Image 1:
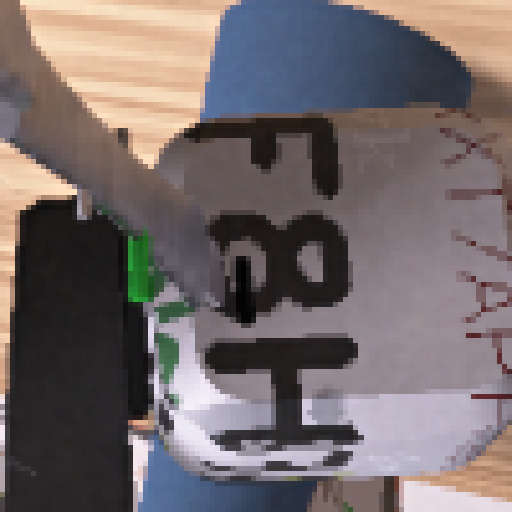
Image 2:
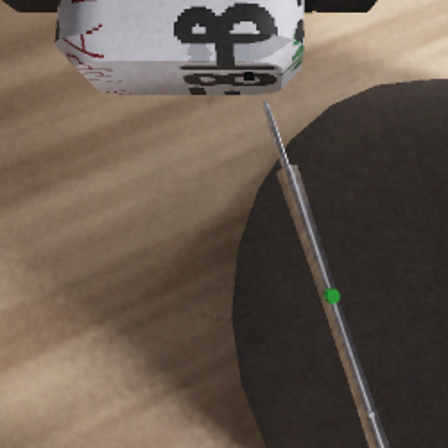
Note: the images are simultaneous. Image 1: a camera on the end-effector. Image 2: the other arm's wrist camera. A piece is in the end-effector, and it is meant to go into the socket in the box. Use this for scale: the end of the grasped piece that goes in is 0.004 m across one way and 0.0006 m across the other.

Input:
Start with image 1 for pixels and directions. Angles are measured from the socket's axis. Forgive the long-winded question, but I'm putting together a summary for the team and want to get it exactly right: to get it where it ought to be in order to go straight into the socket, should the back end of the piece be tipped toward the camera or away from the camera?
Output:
Away

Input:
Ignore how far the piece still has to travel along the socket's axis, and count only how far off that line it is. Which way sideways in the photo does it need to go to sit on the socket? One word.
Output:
right

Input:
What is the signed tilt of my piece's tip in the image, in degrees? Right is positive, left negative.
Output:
17°

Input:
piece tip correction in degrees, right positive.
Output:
-17
